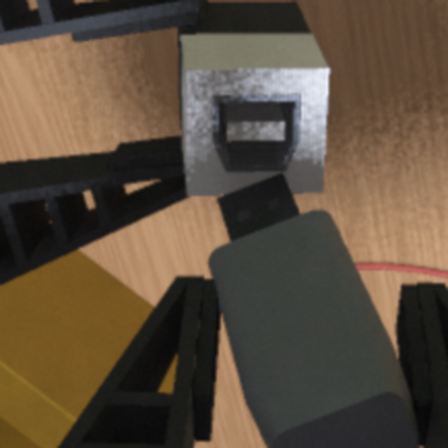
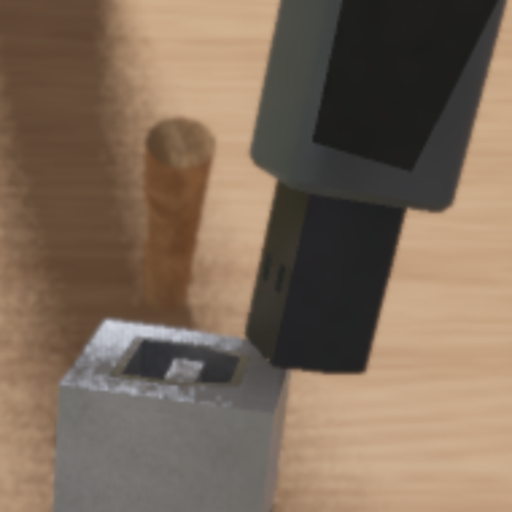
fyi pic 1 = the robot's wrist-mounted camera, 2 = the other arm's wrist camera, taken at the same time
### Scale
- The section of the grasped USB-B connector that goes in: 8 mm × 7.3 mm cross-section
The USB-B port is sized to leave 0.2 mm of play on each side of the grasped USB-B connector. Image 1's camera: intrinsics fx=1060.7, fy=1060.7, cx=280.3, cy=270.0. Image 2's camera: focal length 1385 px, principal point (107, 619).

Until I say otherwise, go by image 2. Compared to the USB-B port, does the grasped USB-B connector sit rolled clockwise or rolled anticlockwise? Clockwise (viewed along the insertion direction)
Anticlockwise
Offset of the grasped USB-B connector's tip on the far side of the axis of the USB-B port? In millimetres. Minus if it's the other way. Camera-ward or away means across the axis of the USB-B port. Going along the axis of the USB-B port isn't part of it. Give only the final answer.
0
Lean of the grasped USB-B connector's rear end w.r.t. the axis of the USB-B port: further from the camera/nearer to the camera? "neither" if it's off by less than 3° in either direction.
Further
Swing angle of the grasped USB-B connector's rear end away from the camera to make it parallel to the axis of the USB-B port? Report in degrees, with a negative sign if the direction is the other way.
-5
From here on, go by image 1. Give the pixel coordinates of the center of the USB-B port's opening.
(256, 133)
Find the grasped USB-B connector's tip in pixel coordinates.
(259, 209)
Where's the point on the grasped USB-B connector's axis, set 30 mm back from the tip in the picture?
(321, 375)
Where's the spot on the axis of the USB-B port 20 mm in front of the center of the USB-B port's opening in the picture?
(276, 212)
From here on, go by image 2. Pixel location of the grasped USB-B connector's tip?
(305, 358)
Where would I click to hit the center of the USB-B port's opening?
(183, 363)
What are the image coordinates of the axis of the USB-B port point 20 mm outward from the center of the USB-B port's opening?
(211, 71)
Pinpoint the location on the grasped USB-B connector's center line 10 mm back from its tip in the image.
(337, 217)
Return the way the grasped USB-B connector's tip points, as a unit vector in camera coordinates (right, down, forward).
[-0.17, 0.89, 0.42]
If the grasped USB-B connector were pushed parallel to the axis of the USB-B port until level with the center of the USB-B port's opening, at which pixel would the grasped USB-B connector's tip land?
(302, 377)
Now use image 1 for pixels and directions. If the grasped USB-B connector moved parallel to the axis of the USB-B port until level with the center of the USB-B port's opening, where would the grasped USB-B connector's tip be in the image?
(258, 204)
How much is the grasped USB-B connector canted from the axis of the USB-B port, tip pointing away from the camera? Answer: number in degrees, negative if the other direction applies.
-6
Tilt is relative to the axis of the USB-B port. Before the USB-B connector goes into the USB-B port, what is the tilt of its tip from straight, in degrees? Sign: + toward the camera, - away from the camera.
+6°
